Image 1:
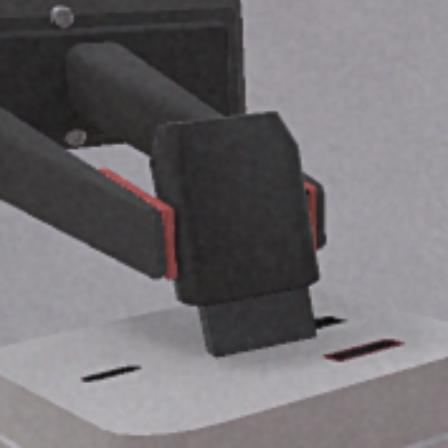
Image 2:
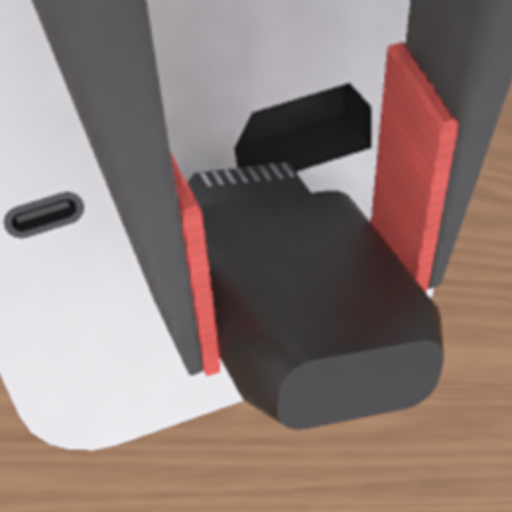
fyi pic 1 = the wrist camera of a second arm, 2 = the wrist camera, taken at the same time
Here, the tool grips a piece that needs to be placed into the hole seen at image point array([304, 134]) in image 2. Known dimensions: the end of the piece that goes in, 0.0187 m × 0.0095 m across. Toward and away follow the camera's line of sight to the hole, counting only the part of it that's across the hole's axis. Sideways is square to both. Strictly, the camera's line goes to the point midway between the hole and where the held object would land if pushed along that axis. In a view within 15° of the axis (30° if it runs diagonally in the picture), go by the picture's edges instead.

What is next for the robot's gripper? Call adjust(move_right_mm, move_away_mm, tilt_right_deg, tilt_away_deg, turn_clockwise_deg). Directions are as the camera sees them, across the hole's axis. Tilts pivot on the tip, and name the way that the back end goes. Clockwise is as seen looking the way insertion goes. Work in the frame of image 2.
adjust(11.6, -1.6, -1, 2, -11)
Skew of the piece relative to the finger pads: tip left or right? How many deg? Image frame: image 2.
Right, 1 deg
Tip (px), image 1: (259, 343)
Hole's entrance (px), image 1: (291, 328)
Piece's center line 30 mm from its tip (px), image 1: (229, 176)
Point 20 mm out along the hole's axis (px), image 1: (275, 223)
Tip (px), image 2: (240, 200)
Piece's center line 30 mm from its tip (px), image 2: (327, 332)
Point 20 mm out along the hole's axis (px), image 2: (367, 220)
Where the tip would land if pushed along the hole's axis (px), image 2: (239, 199)
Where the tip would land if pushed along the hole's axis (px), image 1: (259, 345)
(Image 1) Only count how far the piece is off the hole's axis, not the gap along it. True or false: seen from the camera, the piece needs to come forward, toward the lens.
False
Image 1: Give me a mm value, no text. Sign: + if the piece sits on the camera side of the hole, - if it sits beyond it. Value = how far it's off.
10.0
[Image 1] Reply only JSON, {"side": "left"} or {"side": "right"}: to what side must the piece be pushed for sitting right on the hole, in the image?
{"side": "right"}
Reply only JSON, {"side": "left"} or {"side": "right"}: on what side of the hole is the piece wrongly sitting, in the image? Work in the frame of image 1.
{"side": "left"}
